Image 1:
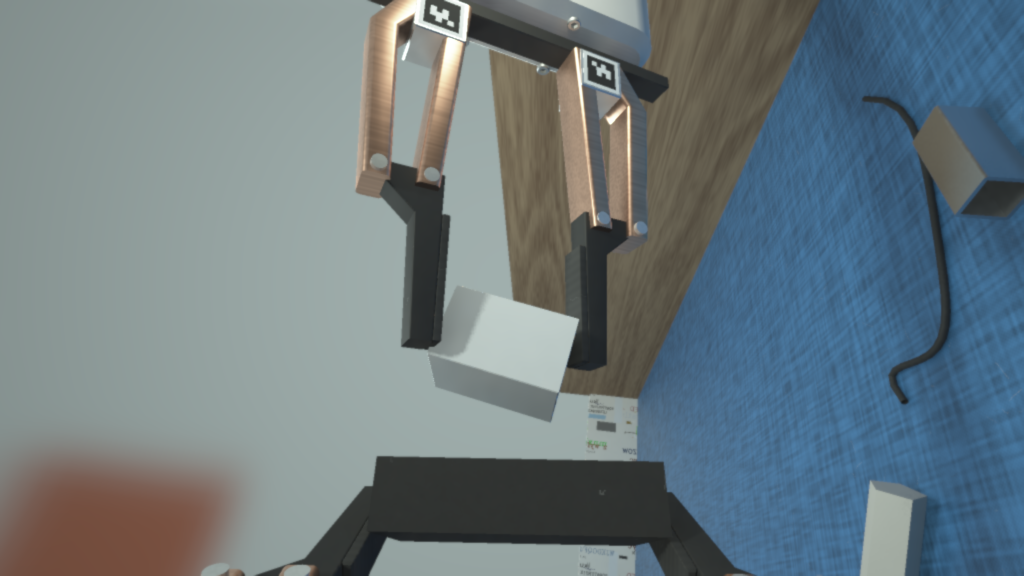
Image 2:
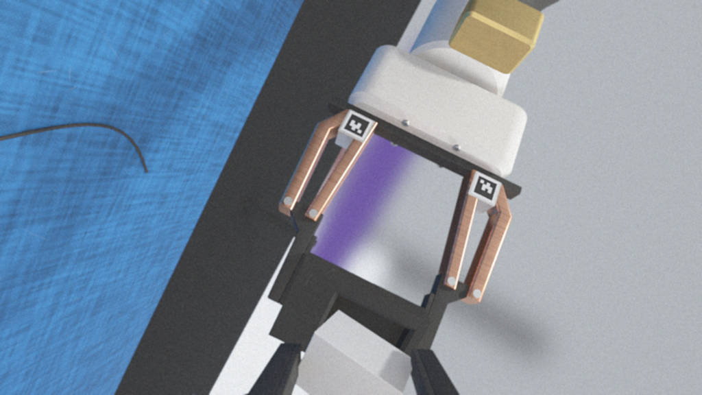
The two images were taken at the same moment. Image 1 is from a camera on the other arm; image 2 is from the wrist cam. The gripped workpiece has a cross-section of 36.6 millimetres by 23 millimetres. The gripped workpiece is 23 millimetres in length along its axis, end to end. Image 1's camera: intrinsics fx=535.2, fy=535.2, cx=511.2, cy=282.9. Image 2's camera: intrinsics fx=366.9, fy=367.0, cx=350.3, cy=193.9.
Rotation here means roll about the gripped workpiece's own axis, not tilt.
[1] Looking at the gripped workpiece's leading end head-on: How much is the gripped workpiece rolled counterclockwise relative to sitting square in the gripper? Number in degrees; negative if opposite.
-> 24

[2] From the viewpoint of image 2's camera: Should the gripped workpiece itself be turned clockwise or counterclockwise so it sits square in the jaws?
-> Counterclockwise

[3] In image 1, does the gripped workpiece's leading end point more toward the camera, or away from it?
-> Toward
